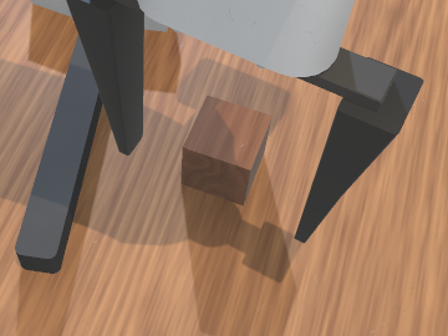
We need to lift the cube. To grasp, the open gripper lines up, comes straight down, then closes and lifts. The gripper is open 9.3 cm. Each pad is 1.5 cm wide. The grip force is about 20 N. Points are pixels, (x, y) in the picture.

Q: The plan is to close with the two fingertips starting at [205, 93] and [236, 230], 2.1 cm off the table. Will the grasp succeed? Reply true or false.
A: true
